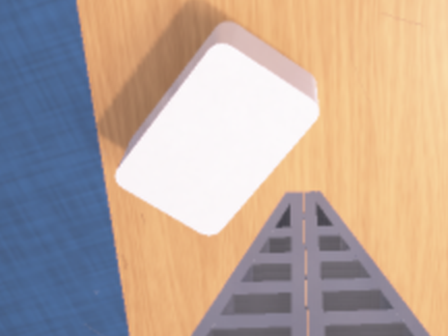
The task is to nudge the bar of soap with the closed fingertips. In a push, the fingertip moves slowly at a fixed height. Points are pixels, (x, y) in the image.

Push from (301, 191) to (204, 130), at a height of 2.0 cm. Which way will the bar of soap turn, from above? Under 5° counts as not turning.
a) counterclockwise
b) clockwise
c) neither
c
